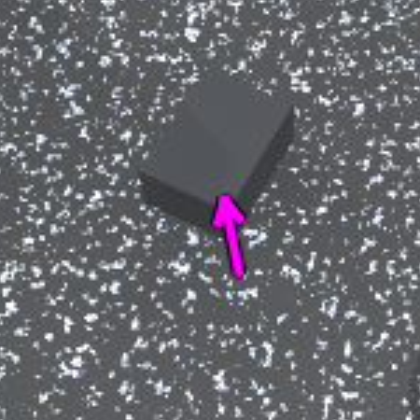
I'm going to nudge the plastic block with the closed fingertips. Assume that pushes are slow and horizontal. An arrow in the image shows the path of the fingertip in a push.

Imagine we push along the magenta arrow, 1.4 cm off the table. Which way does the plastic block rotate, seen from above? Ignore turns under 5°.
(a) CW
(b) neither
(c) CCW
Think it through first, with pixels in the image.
The push goes from [239, 272] to [224, 199].
In the image, it goes mostly up.
The center of mass is at [219, 154]. Projected to the push's height, it's at [218, 147].
The push's line passes through the center of mass.
Pushing up, through the center of mass, slides it with almost no turn.
Answer: b
